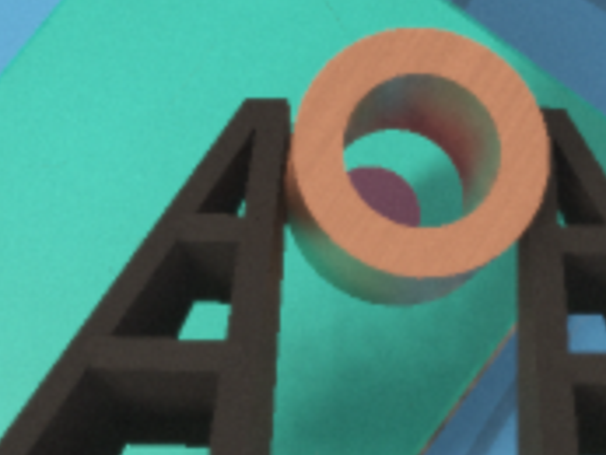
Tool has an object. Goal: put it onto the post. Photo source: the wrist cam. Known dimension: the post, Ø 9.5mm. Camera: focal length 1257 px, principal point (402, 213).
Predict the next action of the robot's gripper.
Tilt the object's rear end 6° to the left and 4° toward the bottom of the picture, pivoting on its lower end. Move the object 2.1 mm to the left. Then slide it straight on.

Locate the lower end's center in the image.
(395, 196)

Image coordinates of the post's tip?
(370, 215)

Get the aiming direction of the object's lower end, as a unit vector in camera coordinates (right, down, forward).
[-0.13, 0.21, 0.97]

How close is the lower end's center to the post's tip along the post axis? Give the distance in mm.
Unclear from nearly end-on: about 7 to 20 mm. A look from the side would help.

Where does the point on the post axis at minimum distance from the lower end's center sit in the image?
(370, 195)

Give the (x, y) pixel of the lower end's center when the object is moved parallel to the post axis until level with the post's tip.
(392, 215)

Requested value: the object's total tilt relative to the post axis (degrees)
7°
